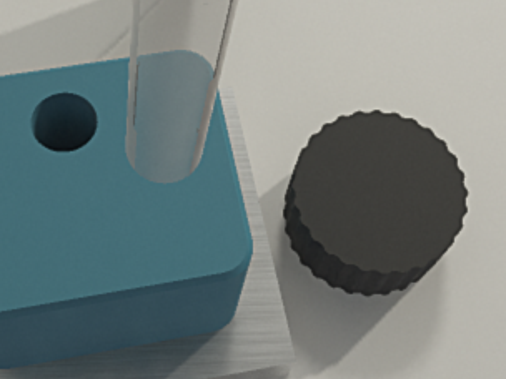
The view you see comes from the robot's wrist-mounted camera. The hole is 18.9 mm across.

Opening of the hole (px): (64, 122)
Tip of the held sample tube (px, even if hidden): (163, 149)
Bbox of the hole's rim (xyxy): [30, 92, 97, 152]
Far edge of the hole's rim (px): (61, 92)
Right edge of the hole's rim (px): (97, 118)
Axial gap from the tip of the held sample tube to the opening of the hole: 43.8 mm
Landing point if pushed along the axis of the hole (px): (162, 215)
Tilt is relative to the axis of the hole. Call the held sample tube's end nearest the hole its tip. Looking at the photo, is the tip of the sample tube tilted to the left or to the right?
To the left.
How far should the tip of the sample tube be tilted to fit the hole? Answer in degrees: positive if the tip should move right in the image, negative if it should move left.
+3°
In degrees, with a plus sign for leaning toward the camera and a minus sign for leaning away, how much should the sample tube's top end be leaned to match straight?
-2°
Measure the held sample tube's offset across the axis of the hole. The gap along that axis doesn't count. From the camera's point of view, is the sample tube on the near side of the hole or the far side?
The near side.
